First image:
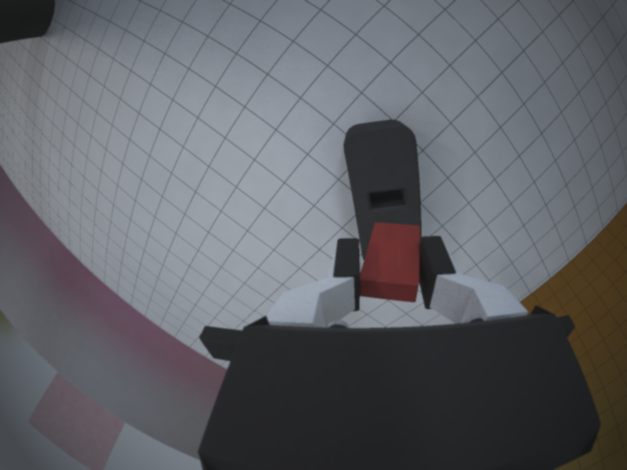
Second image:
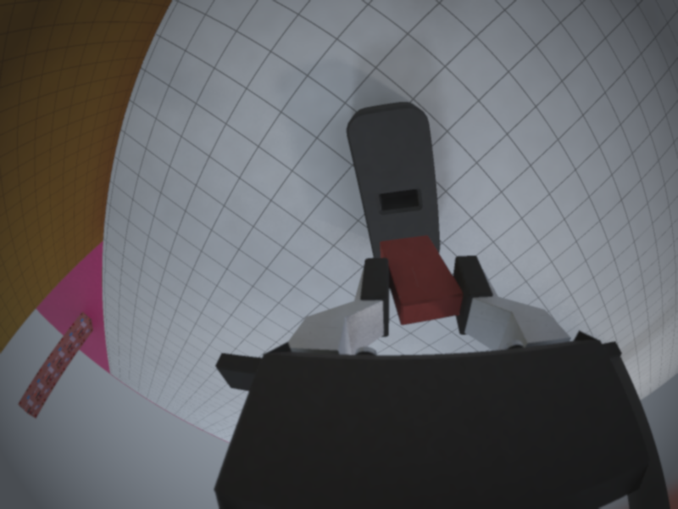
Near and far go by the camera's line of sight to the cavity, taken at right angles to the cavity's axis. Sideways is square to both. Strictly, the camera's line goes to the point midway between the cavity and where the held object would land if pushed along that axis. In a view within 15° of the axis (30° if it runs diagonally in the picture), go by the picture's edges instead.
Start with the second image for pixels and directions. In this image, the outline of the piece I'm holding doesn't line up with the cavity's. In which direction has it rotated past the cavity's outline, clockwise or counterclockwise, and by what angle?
Clockwise, 6°.

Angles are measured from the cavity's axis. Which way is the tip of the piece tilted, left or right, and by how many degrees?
Left, 11 degrees

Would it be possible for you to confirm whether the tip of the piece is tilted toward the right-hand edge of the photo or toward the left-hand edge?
It is tilted toward the left-hand edge.

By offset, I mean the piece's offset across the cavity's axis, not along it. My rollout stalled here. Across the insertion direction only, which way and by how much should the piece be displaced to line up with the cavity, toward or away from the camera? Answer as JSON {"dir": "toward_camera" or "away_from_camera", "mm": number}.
{"dir": "toward_camera", "mm": 3}

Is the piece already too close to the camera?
No
